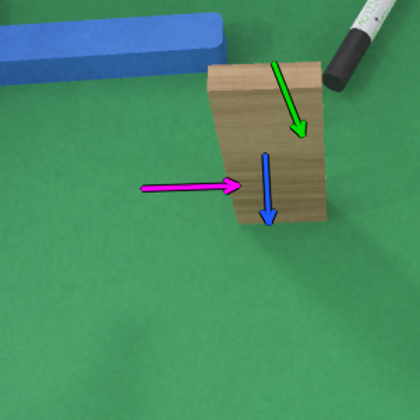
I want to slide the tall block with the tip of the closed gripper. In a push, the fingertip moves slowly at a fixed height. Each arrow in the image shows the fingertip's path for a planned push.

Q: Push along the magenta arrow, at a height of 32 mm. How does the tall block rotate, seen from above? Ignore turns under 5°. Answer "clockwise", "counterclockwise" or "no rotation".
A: no rotation

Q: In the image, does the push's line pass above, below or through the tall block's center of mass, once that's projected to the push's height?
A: Through it

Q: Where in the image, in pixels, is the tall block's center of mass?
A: (274, 152)

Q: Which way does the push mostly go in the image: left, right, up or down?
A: right

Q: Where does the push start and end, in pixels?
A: From (143, 188) to (237, 185)
